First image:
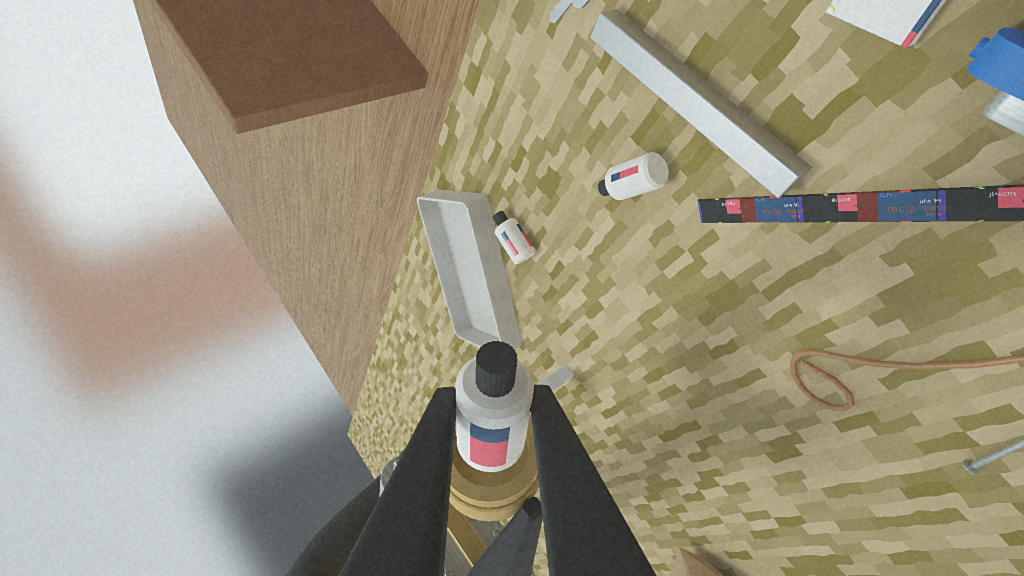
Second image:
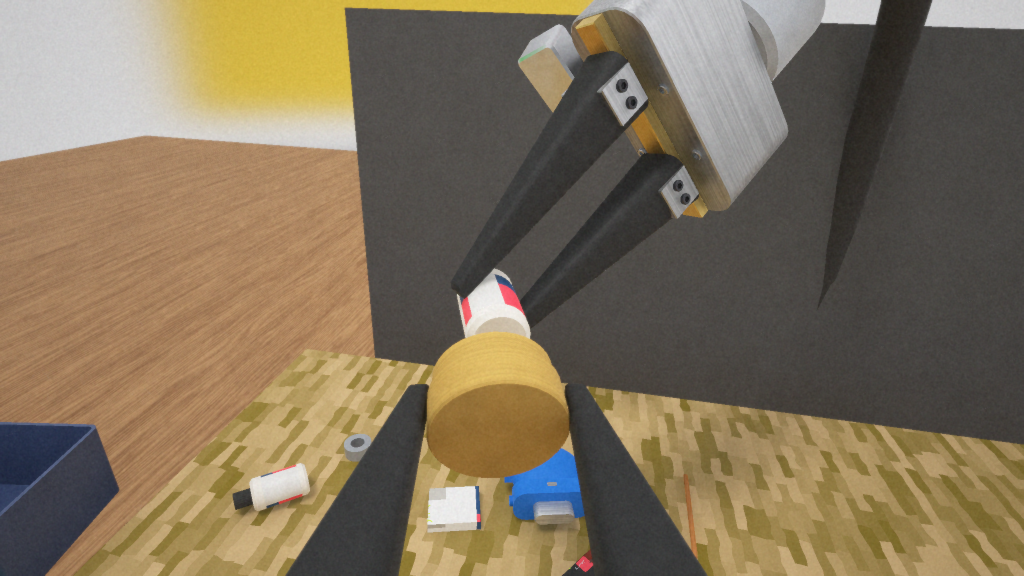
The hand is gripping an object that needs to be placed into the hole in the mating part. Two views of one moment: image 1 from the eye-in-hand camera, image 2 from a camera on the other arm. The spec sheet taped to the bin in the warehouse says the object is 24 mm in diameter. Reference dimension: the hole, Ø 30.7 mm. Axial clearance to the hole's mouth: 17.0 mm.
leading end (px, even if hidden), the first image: (490, 442)
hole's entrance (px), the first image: (489, 446)
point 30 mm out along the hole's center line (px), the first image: (488, 415)
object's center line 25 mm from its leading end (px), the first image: (493, 404)
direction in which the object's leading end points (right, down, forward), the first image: [-0.06, 0.69, 0.72]
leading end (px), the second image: (499, 340)
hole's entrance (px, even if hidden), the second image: (493, 378)
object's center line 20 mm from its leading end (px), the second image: (491, 312)
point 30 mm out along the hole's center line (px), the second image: (486, 323)
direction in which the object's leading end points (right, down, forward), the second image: [0.19, 0.46, -0.87]
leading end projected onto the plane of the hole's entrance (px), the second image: (504, 372)
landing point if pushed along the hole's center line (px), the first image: (491, 458)

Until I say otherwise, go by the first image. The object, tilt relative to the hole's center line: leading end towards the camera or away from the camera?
towards

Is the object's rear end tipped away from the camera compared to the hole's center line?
yes

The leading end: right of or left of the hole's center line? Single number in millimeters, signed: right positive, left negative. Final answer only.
0.3

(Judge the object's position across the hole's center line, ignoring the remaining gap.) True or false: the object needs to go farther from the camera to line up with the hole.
True

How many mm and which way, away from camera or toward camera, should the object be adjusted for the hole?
4.6 mm away from the camera.

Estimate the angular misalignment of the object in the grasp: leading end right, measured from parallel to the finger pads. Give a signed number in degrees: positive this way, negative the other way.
-2.7

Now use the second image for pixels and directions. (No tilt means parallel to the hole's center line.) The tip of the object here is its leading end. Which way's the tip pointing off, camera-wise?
Toward the camera.

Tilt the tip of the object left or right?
Left

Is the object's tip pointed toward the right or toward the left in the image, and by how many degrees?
Toward the right, 4.7°
